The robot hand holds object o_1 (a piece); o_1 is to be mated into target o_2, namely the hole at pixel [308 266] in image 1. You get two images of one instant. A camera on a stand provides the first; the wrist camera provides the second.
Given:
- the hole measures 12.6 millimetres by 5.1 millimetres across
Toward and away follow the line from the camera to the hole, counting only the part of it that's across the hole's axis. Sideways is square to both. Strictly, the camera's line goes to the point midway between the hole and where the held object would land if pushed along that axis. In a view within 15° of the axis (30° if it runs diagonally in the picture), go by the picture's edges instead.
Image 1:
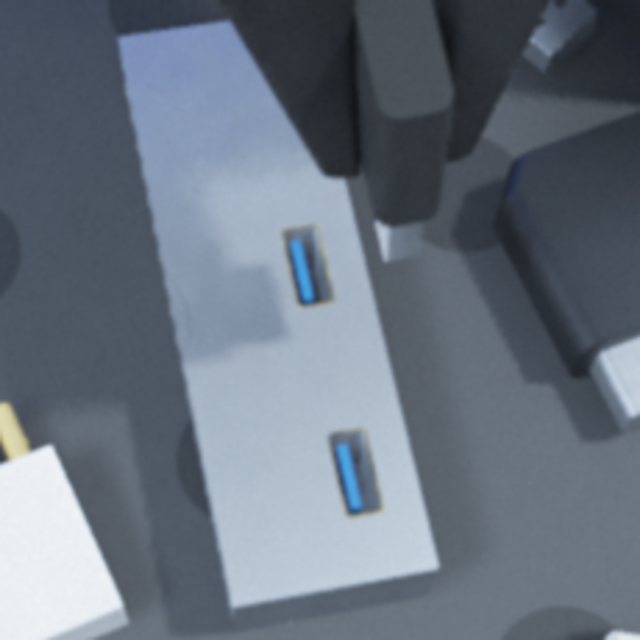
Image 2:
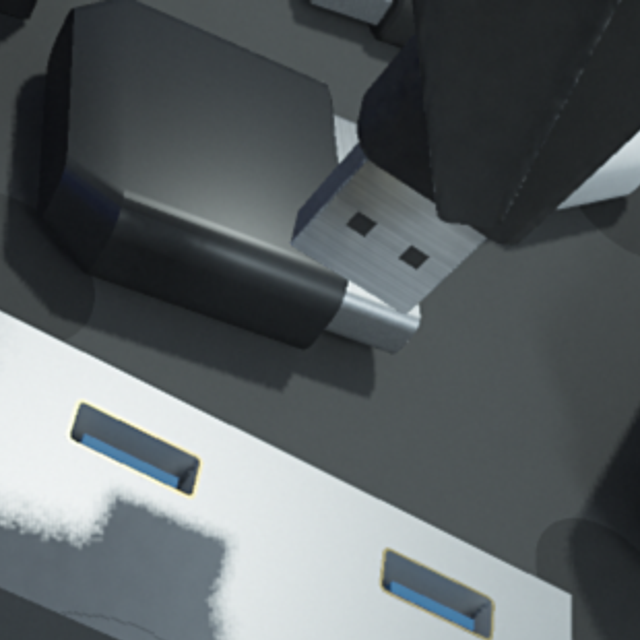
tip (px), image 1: (392, 216)
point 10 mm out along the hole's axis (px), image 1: (310, 227)
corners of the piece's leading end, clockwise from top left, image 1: (365, 178), (399, 171), (419, 255), (384, 262)
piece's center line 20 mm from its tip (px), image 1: (398, 127)
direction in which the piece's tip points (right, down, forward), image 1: [0.01, 0.17, 0.99]
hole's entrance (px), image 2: (136, 449)
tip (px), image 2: (351, 264)
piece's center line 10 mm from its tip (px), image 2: (423, 188)
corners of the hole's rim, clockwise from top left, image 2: (79, 399), (201, 459), (192, 498), (67, 439)
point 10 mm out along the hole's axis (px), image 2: (184, 381)
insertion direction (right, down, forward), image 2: [-0.45, 0.49, 0.75]
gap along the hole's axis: 22.4 mm
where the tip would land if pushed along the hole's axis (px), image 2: (228, 421)
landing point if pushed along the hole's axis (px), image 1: (378, 305)
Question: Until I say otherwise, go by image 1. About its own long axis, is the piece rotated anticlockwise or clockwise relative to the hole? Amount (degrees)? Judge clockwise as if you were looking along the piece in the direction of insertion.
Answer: 0°
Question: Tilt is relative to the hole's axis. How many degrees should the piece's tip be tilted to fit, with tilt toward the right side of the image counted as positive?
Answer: -3°
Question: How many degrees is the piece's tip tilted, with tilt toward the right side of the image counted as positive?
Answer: 3°
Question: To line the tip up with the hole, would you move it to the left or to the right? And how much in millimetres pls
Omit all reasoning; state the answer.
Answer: 10.8 mm left
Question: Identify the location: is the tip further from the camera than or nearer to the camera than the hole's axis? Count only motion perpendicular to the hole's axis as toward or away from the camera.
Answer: nearer
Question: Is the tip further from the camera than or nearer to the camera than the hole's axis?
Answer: nearer
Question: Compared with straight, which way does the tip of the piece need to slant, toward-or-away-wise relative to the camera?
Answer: Toward the camera
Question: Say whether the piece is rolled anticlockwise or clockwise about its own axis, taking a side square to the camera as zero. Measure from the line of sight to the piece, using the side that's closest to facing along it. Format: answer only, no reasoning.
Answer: anticlockwise
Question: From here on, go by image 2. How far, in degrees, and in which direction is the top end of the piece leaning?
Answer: 5° to the right
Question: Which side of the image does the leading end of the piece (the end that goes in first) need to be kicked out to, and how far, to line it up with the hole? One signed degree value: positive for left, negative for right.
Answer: -5°
